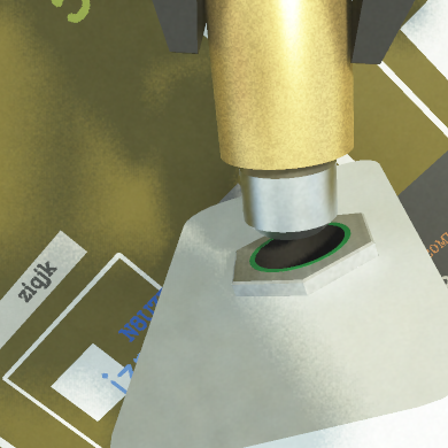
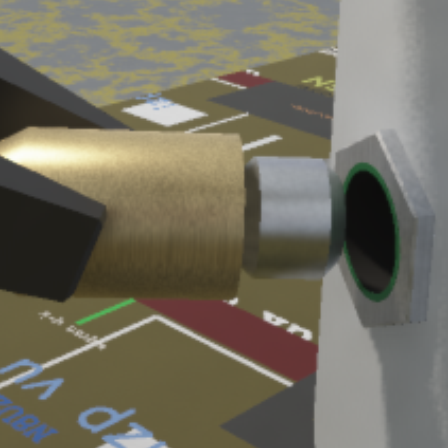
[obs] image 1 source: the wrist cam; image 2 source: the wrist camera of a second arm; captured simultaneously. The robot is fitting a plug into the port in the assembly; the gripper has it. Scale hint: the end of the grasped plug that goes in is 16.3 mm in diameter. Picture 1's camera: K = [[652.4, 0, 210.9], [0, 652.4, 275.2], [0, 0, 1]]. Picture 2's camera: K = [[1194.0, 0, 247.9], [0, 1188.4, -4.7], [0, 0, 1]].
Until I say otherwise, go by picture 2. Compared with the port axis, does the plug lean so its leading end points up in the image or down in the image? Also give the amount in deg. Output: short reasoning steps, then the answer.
Leading end at (337, 219)
30 mm back along its center line: (115, 213)
If it were straight, that would be at (121, 240)
The difference has a component of 29.1 px up in the image
At about 7.79 px/mm, that's 29.1 / 7.79 = 3.7 mm
Its rear end leans asin(3.7 / 30) = 7° that way, so its leading end points down in the image
So: down, 7°
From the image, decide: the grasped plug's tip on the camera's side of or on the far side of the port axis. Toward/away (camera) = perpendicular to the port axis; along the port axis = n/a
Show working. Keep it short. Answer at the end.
Picture 2: leading end at (337, 219), port at (368, 231)
Picture 1: leading end at (291, 226), port at (299, 246)
Let g be the gap along the axis, d the offset away from picture 2's camera, and s the offset downward in picture 2
s ≈ -2.1 mm
In picture 2 it looks 4.0 mm out along the axis: 0.91 g + 0.42 d = 4.0
In picture 1 it looks -0.3 mm across the axis (right is positive): 0.94 d - 0.35 s = -0.3
Solving: g = 4.9 mm, d = -1.1 mm
So: camera's side
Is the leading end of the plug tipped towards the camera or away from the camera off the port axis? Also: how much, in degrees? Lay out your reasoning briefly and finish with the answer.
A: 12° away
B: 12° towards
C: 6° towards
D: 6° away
If it were straight, the plug would be seen about 67° from end-on
It's seen about 79° from end-on
Its rear end leans 79 - 67 = 12° away from the camera, so its leading end points towards the camera
So: B
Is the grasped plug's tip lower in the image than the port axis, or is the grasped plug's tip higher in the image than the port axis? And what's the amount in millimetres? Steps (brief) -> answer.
Leading end at (337, 219), port at (368, 231)
Gap along the axis ≈ 4.9 mm
Pushed straight in, it lands at (369, 215)
Its miss has a component of 15.4 px up in the image
Scale that way ≈ 7.4 px/mm
Offset = 15.4 / 7.4 = 2.1 mm
So: higher, 2.1 mm
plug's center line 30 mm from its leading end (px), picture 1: (280, 48)
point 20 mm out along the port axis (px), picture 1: (264, 142)
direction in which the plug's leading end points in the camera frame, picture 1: [0.11, 0.89, 0.44]
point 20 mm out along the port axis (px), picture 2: (230, 245)
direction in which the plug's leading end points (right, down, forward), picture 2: [0.99, 0.05, 0.11]
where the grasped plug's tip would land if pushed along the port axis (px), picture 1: (299, 251)
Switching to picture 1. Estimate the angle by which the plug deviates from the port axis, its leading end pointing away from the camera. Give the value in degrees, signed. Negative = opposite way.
3
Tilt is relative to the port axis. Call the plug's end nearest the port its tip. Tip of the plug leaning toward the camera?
No
